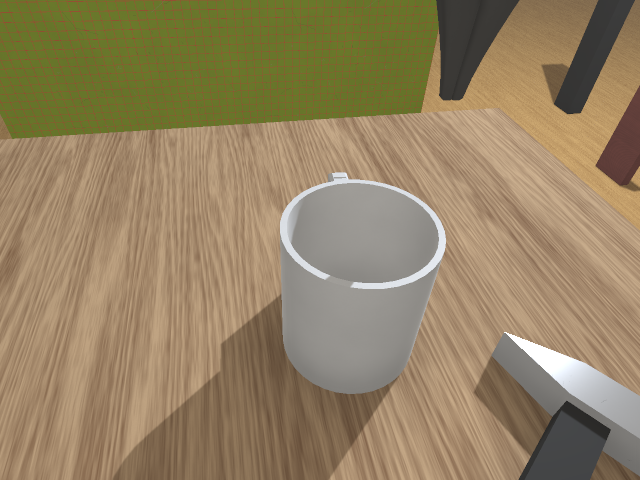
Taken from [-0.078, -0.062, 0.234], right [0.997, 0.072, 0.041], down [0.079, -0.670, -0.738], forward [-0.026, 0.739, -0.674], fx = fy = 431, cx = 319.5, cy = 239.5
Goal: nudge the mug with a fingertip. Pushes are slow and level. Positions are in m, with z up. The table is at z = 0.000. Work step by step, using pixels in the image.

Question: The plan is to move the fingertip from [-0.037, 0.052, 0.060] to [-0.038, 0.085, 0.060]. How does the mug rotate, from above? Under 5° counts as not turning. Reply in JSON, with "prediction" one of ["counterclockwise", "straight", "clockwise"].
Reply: Center of mass: [350, 287]
Path: [410, 359] to [402, 303]
Looking along the push, its line passes 0.024 m right of the center of mass.
Pushing on the right turns it counterclockwise.
Answer: {"prediction": "counterclockwise"}
